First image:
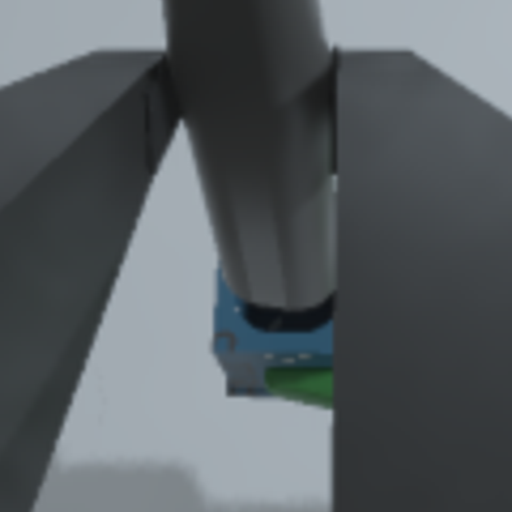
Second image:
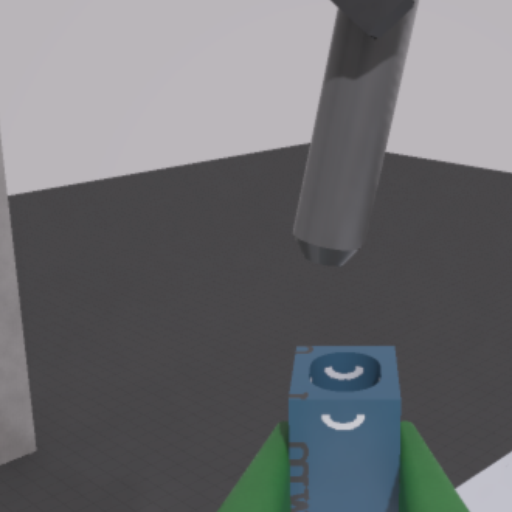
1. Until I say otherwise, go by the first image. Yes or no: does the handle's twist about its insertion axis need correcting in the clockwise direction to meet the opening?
No
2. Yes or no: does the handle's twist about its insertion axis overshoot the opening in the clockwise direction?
Yes
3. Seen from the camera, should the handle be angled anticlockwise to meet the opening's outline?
Yes
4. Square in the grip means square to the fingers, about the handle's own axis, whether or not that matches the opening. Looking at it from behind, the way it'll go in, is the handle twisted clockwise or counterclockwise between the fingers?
clockwise
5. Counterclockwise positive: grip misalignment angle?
-11°
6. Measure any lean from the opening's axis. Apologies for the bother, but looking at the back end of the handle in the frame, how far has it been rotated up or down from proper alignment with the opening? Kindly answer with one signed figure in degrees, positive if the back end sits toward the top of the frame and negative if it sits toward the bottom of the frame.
+12°
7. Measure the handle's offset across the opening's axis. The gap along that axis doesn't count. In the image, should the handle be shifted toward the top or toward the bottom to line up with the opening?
Toward the top
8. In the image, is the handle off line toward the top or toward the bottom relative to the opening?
Toward the bottom
